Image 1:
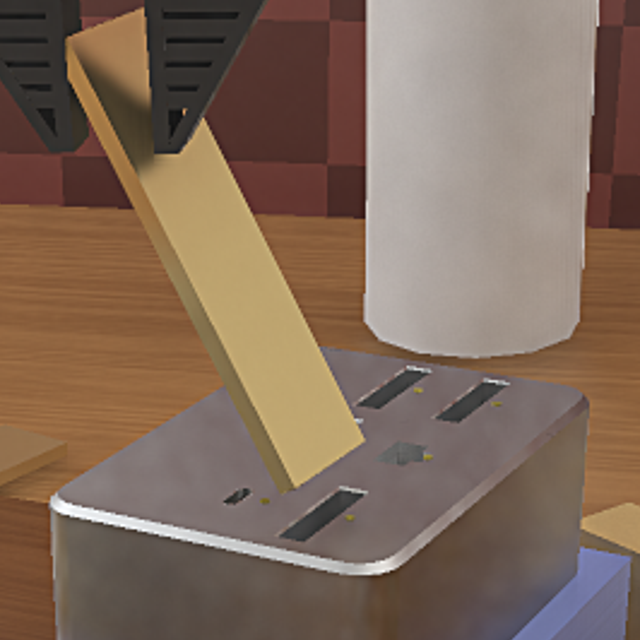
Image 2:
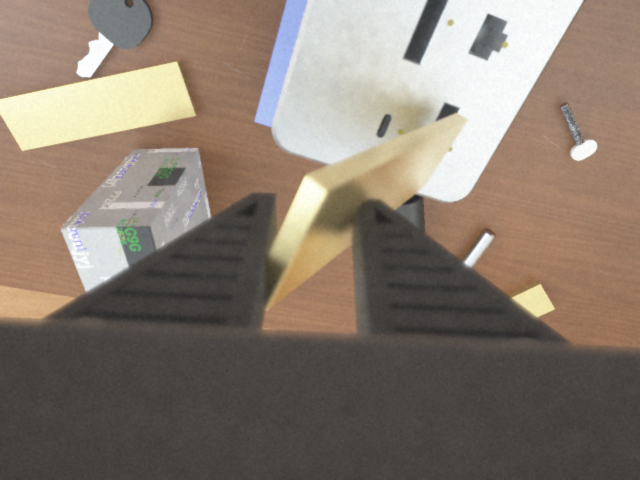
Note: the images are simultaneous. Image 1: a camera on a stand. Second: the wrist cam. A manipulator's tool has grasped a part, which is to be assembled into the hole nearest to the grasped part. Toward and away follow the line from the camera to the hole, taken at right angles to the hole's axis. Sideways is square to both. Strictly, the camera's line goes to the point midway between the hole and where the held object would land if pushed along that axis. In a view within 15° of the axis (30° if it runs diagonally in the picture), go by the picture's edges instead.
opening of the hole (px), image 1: (322, 513)
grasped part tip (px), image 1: (323, 467)
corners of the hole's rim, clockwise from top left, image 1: (276, 535), (340, 487), (366, 492), (302, 541)
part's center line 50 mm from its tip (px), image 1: (208, 238)
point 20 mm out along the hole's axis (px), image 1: (323, 418)
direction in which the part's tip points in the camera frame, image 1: [0.47, 0.87, 0.16]
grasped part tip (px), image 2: (440, 150)
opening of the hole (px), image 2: (434, 143)
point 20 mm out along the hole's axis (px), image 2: (447, 166)
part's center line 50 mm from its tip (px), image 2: (386, 185)
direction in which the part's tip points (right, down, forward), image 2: [0.48, -0.33, 0.81]
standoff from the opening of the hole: 9.4 mm
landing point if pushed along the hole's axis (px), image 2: (434, 140)
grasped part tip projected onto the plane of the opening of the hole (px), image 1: (323, 511)
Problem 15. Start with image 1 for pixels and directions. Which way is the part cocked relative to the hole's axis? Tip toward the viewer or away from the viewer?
toward
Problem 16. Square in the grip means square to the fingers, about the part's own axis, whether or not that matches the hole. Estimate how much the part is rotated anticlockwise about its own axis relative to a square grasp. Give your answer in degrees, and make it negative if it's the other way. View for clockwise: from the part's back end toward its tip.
-24
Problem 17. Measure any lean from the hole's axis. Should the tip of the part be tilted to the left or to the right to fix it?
The tip should be tilted to the left.
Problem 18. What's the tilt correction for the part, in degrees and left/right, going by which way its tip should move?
27° left
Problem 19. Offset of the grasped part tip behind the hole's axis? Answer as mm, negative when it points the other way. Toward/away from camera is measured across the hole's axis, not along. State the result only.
0.9
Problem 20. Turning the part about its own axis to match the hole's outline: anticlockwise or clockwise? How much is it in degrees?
anticlockwise, 5°
